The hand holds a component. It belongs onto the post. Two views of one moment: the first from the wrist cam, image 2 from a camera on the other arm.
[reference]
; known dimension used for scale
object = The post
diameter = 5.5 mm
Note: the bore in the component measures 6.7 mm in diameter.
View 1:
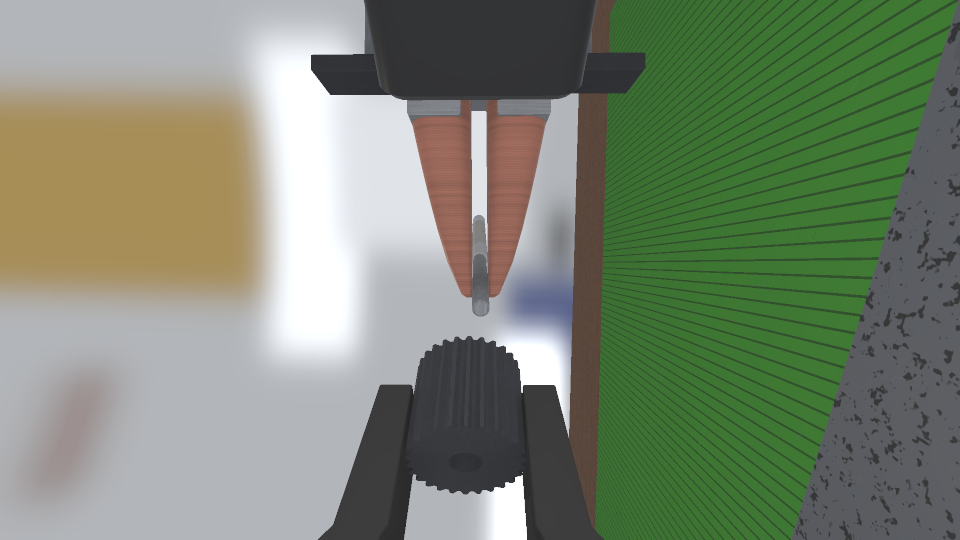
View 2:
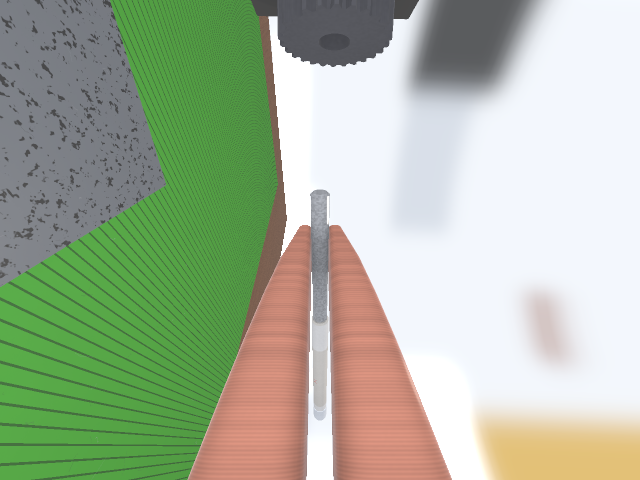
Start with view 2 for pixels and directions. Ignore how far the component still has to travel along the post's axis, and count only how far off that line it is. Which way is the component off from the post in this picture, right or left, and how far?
Right, 3.0 mm

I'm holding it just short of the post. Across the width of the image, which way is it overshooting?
To the right.

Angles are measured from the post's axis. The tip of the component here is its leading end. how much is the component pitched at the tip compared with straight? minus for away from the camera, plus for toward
+17°

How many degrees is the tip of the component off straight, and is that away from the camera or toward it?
17°, toward the camera

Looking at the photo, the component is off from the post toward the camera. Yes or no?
No

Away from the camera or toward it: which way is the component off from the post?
away
